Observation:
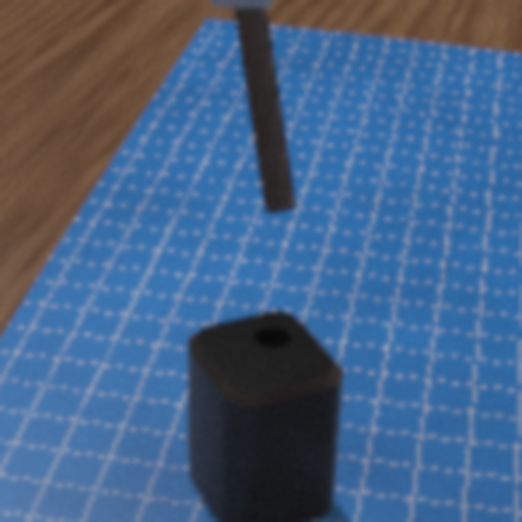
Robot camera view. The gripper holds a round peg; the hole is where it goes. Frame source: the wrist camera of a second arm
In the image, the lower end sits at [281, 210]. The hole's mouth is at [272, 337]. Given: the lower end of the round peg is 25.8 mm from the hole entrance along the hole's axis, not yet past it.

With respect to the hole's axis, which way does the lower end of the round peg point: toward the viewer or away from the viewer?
Toward
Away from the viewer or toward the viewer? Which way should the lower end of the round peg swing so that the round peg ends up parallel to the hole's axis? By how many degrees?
19.0° away
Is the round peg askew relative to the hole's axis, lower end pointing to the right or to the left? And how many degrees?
11.3° right
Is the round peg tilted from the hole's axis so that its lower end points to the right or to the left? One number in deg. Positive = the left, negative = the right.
-11.3
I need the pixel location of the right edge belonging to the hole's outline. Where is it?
[291, 338]
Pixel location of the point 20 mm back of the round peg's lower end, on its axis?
[263, 92]
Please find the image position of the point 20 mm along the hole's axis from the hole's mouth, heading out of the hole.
[276, 239]
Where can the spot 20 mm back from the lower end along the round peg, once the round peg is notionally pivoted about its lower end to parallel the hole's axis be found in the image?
[286, 100]
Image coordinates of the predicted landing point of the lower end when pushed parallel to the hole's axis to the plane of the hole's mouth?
[275, 337]
